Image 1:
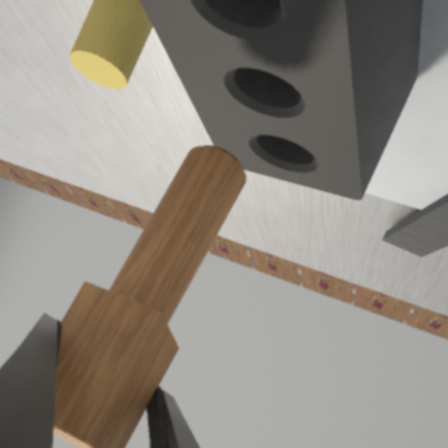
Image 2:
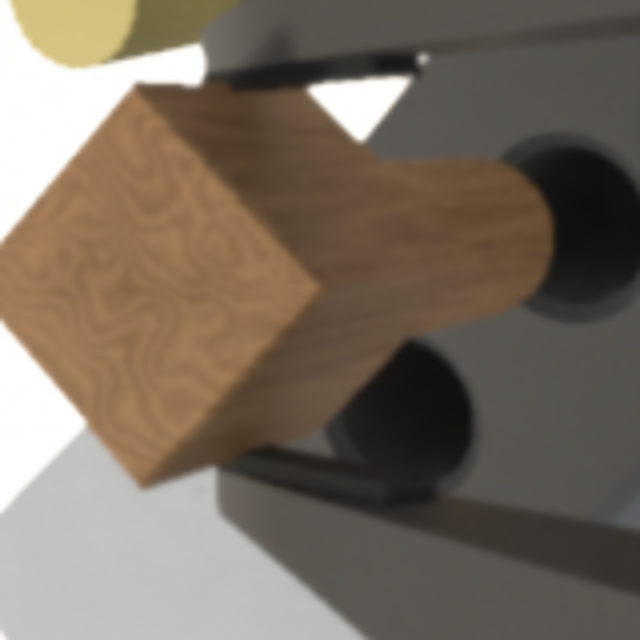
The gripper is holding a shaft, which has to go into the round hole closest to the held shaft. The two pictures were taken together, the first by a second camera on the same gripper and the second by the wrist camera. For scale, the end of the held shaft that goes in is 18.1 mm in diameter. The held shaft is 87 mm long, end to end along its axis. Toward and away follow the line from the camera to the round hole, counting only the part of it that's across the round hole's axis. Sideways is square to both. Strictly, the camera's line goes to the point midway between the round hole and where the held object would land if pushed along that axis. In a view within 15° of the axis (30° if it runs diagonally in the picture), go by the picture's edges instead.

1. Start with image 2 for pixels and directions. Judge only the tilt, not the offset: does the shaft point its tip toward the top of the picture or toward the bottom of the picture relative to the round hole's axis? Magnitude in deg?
4° down
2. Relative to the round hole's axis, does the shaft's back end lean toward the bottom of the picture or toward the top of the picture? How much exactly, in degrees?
4° up
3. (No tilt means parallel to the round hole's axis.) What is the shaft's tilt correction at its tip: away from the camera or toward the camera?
The tip needs 11° toward the camera.
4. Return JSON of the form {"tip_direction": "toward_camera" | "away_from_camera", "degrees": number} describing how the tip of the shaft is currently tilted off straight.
{"tip_direction": "away_from_camera", "degrees": 11}
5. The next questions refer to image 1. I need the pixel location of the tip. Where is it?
(219, 162)
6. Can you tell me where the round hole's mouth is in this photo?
(263, 94)
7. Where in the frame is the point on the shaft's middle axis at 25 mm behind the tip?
(178, 236)
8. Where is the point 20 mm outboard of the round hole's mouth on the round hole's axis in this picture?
(234, 159)
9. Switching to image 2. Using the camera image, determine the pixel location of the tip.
(479, 236)
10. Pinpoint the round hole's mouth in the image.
(565, 228)
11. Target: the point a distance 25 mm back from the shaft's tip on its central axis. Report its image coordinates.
(405, 246)
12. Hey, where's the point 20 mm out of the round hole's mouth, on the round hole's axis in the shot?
(494, 260)
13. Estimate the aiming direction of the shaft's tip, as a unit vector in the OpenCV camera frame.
[0.48, 0.01, 0.88]
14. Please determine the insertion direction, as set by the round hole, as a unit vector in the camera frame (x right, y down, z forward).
[0.60, -0.15, 0.79]
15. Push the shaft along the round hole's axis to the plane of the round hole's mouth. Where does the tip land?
(561, 201)
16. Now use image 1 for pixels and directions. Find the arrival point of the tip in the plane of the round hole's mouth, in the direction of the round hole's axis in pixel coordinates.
(253, 87)
